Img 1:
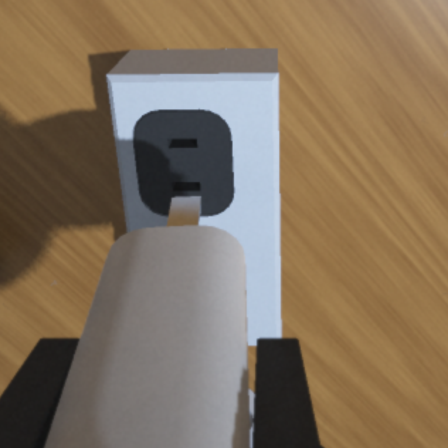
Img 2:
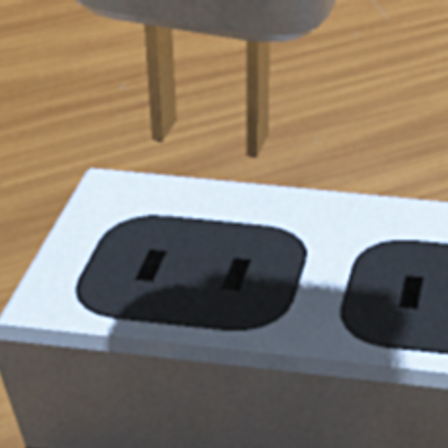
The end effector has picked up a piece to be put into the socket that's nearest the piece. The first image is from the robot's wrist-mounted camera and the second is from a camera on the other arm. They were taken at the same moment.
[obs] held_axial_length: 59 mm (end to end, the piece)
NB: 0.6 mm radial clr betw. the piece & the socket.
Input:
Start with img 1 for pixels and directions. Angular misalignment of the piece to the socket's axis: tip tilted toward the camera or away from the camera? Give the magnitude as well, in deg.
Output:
toward, 2°

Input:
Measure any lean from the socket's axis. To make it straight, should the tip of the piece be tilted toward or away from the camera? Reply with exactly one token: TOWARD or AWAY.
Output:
AWAY

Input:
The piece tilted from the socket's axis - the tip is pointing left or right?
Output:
left

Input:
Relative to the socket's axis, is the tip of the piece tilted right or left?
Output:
left

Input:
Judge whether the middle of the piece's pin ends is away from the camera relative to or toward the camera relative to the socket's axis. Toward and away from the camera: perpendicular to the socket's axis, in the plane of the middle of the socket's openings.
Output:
away

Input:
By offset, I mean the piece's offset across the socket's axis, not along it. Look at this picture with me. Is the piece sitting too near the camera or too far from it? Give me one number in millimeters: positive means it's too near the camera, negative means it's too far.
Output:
-2 mm
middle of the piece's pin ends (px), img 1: (188, 221)
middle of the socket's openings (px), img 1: (184, 165)
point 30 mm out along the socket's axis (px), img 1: (158, 242)
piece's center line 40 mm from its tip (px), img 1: (165, 402)
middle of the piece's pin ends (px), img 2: (211, 140)
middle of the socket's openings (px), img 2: (193, 269)
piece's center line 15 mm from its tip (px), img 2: (207, 24)
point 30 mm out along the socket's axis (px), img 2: (163, 67)
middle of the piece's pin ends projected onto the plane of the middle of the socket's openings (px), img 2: (225, 255)
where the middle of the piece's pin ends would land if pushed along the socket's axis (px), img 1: (200, 177)
